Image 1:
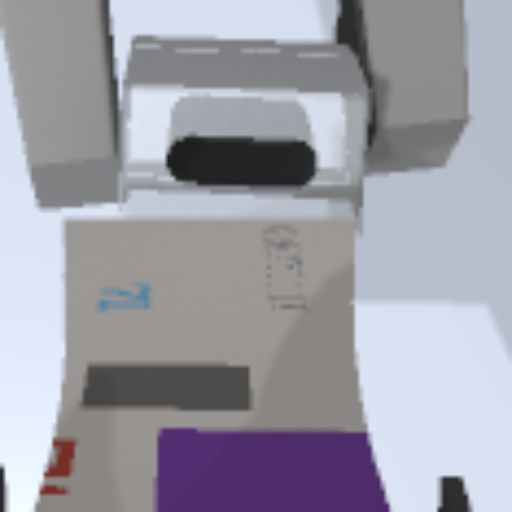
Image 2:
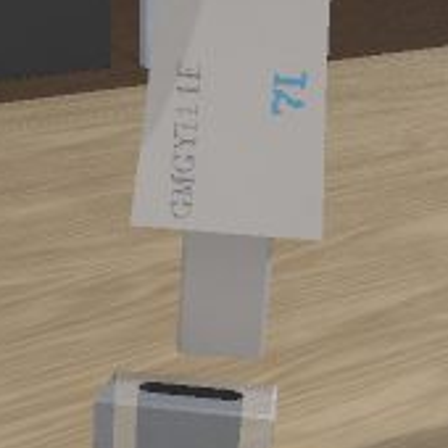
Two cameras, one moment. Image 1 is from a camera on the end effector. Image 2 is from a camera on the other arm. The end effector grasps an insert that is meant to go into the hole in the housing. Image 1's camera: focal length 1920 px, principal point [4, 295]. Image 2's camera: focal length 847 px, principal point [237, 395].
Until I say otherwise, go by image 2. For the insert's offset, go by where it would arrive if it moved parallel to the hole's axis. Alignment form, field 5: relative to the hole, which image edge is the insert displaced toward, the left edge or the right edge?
Right edge
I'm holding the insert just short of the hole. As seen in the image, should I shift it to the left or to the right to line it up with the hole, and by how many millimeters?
To the left, 3 mm
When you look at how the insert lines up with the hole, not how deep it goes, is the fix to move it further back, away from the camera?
No
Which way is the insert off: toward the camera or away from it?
Away from the camera, 8 mm.
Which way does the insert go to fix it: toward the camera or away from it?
Toward the camera, 8 mm.
